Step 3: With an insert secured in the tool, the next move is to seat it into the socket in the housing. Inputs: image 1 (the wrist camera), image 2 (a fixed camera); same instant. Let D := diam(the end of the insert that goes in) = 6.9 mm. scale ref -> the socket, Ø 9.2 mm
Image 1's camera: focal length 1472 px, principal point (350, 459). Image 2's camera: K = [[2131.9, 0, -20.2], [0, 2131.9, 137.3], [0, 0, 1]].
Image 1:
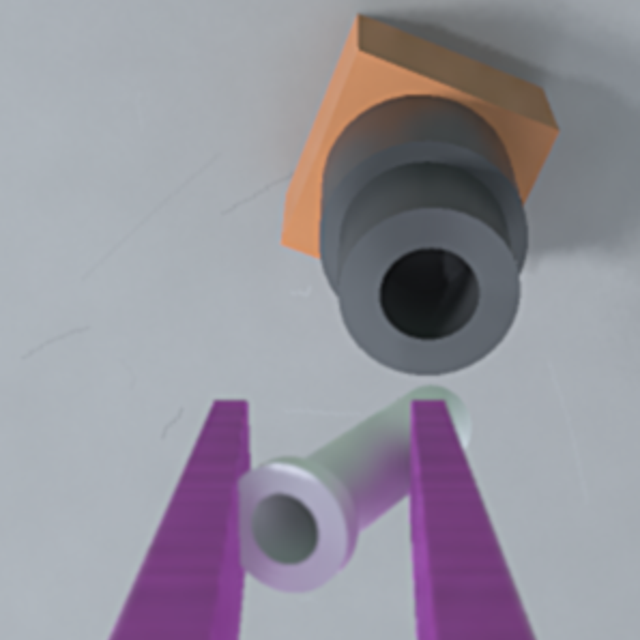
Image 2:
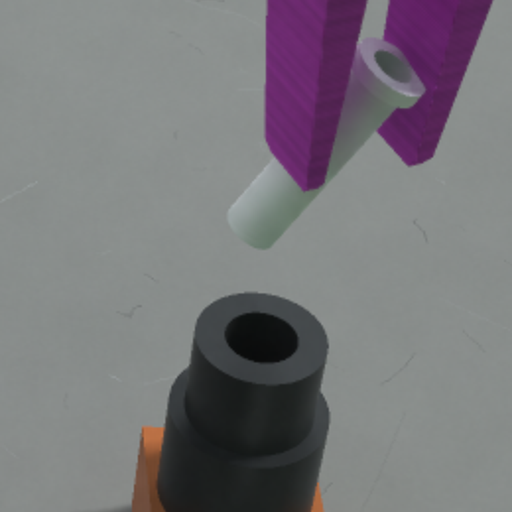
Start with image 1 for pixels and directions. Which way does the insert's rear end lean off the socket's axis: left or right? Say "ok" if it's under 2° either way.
left

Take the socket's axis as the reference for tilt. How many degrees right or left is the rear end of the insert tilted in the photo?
22° left.

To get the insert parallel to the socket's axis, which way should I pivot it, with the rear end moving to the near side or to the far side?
far side

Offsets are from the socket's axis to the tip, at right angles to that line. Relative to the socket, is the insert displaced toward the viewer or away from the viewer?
Away from the viewer
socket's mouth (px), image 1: (429, 294)
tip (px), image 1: (433, 424)
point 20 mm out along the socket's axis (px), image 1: (441, 397)
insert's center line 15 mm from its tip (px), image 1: (365, 472)
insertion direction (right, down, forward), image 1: [0.00, -0.51, 0.86]
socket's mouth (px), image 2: (261, 337)
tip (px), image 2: (250, 227)
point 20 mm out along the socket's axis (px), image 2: (283, 214)
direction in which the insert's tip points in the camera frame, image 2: [-0.49, 0.66, 0.57]
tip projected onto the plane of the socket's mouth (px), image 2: (237, 304)
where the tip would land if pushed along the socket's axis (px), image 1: (426, 357)
